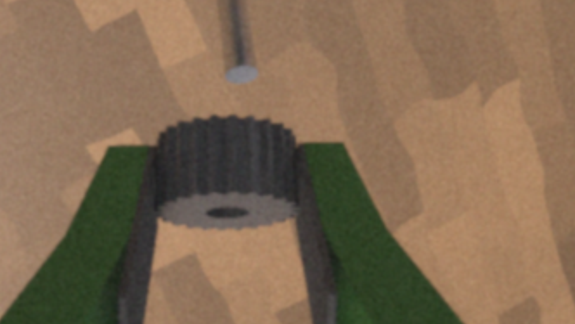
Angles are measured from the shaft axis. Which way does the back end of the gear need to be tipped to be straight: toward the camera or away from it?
The back end needs to be tipped toward the camera.
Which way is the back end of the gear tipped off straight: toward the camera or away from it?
The back end is tipped away from the camera.
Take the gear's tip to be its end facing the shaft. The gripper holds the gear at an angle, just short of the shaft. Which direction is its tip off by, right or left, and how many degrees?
Right, 5.6 degrees
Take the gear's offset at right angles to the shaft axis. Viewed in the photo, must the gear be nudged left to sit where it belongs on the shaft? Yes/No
No
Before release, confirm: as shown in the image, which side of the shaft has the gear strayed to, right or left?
Left
